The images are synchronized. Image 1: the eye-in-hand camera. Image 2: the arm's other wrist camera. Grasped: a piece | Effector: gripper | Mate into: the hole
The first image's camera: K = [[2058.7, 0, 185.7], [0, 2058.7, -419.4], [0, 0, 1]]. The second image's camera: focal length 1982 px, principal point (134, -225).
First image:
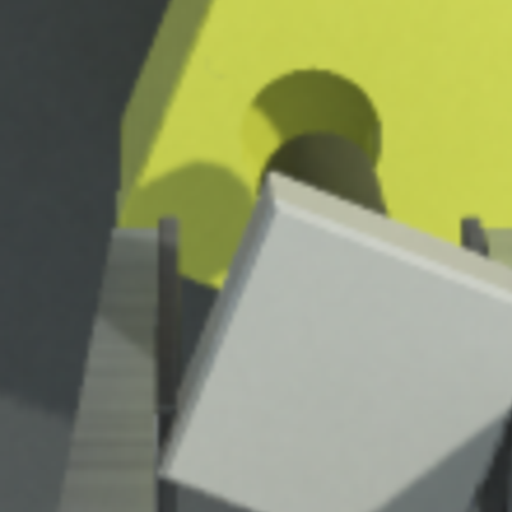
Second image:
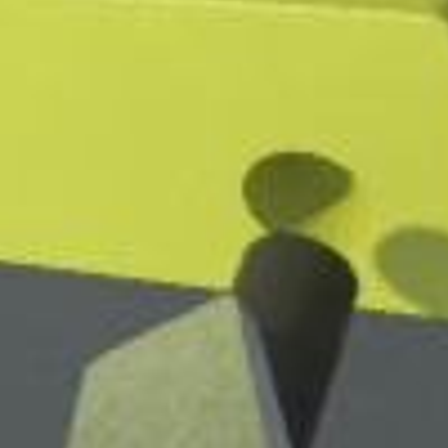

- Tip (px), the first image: (318, 192)
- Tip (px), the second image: (300, 274)
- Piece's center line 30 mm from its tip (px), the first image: (347, 345)
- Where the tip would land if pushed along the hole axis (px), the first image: (310, 157)
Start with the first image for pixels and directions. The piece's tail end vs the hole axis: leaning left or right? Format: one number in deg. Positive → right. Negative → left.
-1
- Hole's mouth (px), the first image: (311, 139)
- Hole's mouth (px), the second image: (310, 203)
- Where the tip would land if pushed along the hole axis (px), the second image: (326, 201)
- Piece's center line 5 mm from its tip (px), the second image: (284, 321)
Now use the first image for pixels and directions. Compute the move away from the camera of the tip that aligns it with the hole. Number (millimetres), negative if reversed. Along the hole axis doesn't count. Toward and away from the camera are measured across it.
-2
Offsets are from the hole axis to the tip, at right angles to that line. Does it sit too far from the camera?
Yes.
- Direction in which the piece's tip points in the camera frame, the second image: [0.32, -0.56, 0.77]
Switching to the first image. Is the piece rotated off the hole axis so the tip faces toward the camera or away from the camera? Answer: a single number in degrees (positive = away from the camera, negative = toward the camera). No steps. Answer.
0
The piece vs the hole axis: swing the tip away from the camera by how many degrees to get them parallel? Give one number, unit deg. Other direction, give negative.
0
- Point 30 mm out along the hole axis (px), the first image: (345, 273)
